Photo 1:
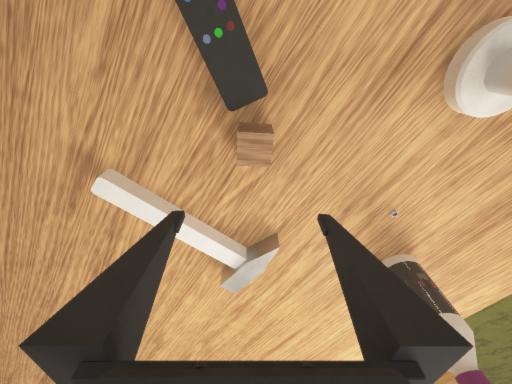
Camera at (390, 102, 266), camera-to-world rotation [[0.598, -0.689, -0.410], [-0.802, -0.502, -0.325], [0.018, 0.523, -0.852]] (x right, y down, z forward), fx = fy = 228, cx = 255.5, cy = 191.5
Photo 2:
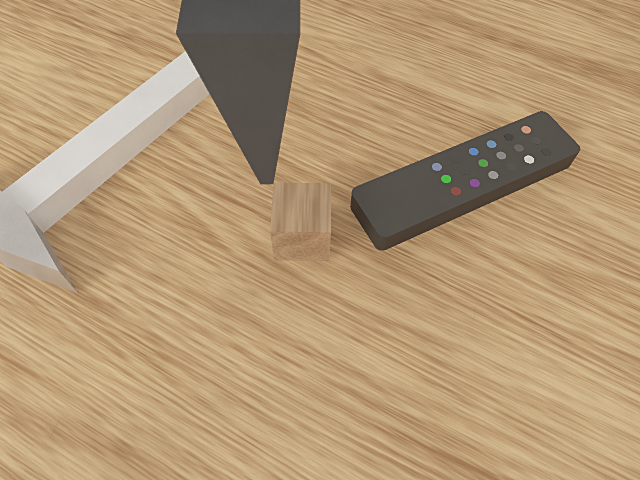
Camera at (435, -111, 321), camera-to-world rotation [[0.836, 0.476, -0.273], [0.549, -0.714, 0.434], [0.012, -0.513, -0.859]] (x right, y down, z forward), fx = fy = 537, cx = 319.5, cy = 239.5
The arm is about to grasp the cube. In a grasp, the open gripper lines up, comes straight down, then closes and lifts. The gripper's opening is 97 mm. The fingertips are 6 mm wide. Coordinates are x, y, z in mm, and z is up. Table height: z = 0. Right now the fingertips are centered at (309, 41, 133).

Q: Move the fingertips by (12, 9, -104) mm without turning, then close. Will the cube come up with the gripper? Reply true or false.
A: true

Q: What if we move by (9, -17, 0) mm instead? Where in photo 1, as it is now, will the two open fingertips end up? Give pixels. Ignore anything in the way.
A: (211, 215) and (342, 218)

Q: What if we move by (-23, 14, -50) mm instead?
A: (173, 190) and (277, 192)

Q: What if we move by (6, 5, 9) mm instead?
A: (179, 212) and (322, 215)

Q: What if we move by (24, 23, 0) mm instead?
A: (170, 172) and (318, 176)

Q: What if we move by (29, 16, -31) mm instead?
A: (193, 154) and (318, 158)

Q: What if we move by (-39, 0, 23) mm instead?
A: (151, 268) and (287, 270)

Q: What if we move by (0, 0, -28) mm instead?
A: (193, 192) and (309, 195)

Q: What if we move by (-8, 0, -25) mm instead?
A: (187, 201) and (303, 204)
